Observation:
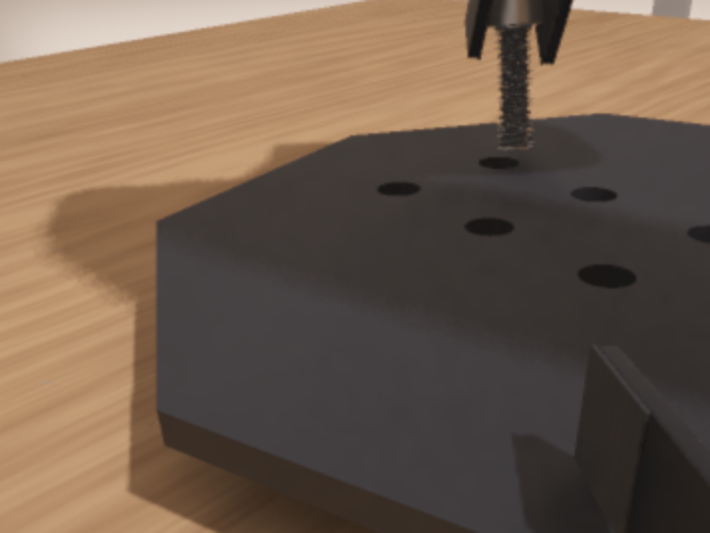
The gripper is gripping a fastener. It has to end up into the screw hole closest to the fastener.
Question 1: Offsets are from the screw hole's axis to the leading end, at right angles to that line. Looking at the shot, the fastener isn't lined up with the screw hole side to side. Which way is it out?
Right
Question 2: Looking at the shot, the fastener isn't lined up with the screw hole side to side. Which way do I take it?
Left
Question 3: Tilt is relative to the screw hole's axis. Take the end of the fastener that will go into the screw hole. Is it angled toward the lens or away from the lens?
Toward the lens
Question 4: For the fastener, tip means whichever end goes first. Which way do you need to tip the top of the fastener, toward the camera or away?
toward
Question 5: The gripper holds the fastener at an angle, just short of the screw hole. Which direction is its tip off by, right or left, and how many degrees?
Right, 5 degrees
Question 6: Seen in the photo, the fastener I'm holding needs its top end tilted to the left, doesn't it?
No
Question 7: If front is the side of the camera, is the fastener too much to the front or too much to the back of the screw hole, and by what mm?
Too much to the back, 4.9 mm.
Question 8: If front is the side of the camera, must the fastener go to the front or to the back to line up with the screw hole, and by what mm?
To the front, 4.9 mm.
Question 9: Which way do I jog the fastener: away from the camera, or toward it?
toward
